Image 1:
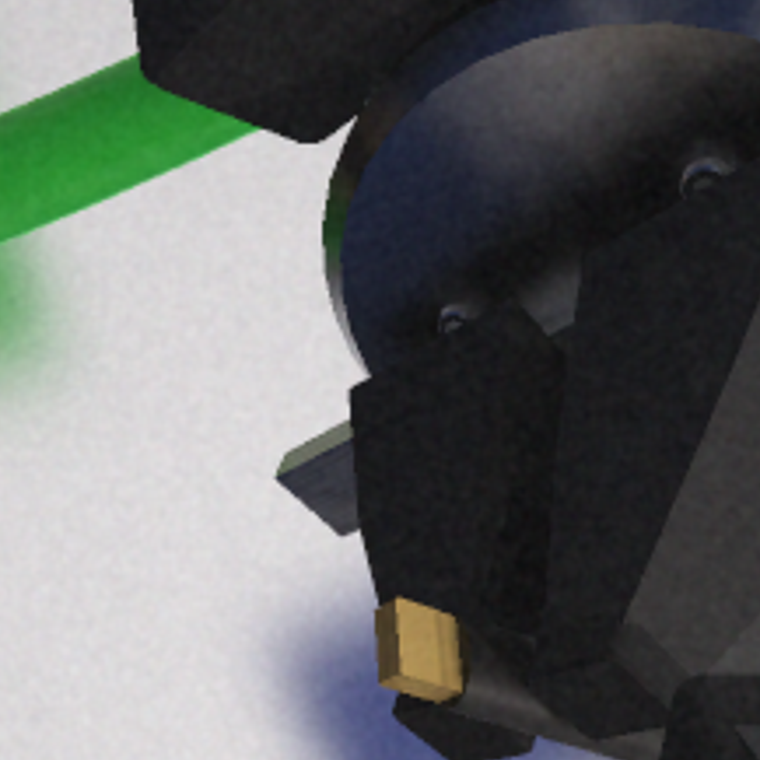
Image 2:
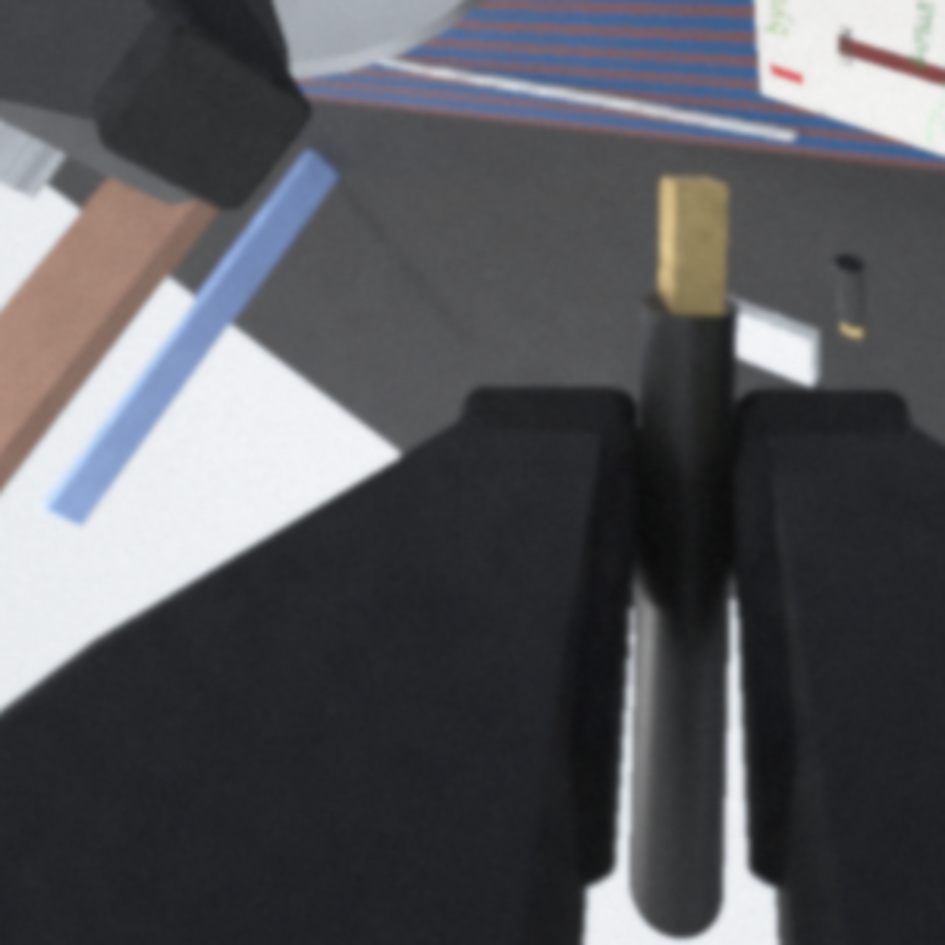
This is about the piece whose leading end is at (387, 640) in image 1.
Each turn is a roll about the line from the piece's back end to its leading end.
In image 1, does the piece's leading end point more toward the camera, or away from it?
toward
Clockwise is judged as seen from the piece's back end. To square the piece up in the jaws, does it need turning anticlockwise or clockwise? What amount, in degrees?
anticlockwise, 7°
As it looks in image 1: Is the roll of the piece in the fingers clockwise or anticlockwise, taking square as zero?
anticlockwise
